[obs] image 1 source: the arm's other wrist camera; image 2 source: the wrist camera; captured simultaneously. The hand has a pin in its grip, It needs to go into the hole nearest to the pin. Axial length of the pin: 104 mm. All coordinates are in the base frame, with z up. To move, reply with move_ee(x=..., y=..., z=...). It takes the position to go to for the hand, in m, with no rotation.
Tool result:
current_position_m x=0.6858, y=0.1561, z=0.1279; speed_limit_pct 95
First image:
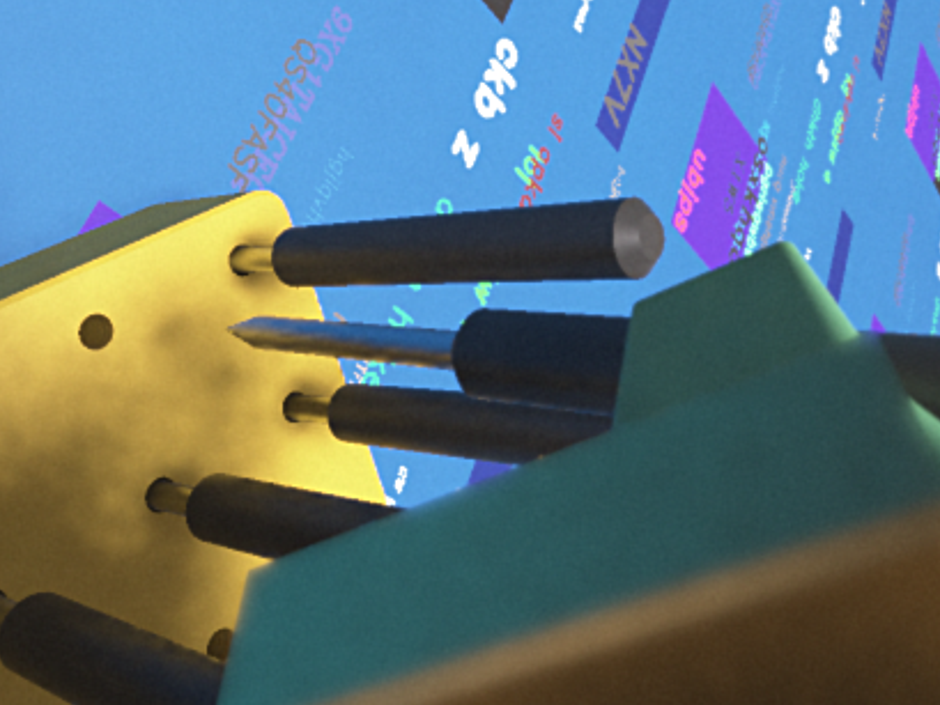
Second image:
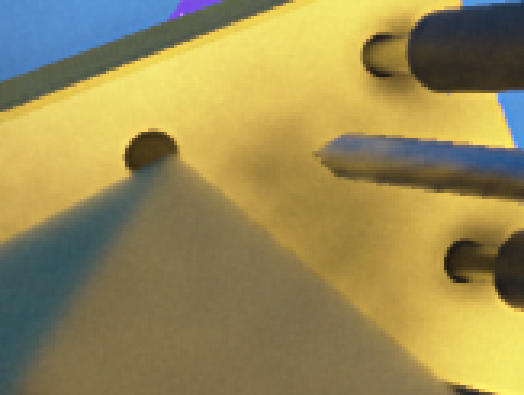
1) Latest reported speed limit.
95%
